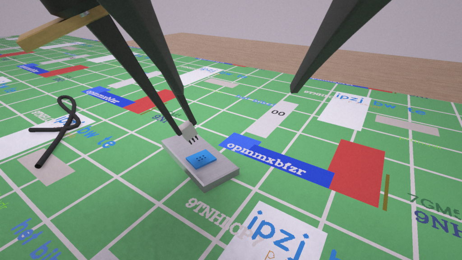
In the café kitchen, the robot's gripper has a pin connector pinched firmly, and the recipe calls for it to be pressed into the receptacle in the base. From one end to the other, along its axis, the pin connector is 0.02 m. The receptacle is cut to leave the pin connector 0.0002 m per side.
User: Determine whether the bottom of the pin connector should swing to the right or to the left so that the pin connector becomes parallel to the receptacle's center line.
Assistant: left
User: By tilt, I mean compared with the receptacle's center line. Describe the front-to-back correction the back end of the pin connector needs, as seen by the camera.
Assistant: Leaning away from the camera
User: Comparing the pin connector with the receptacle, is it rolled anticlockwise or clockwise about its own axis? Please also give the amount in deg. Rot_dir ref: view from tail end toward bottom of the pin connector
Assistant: Unclear from this view: probably between 24 degrees clockwise and 20 degrees anticlockwise. I'd look again from closer, or from another side.
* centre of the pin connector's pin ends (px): (193, 140)
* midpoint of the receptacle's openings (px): (201, 158)
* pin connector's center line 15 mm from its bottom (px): (186, 129)
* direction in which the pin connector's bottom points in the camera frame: [0.29, 0.70, 0.66]
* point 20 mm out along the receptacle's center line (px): (199, 140)
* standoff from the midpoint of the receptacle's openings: 19.9 mm
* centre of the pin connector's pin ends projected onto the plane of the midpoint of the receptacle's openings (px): (195, 158)
